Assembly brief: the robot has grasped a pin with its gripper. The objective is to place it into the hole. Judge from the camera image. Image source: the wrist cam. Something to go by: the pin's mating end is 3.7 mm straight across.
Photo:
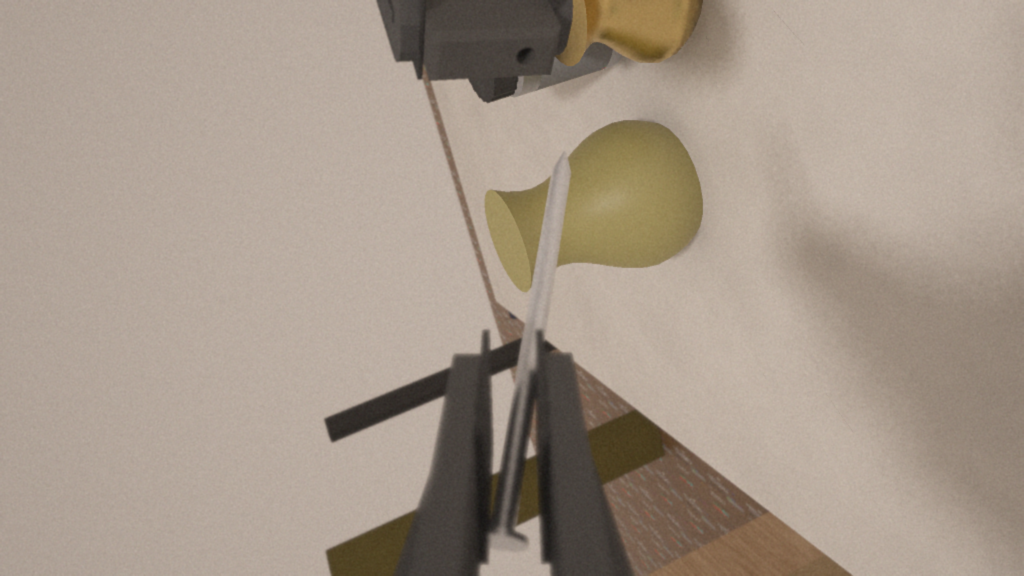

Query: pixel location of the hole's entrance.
(526,56)

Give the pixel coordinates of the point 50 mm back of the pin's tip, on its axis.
(528,373)

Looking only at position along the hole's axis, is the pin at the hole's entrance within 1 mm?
No

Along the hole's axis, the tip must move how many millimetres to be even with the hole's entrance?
28.1 mm

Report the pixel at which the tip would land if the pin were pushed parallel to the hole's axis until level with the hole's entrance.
(527,64)

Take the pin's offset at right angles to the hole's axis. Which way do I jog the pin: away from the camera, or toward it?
toward

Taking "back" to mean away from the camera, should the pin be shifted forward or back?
forward
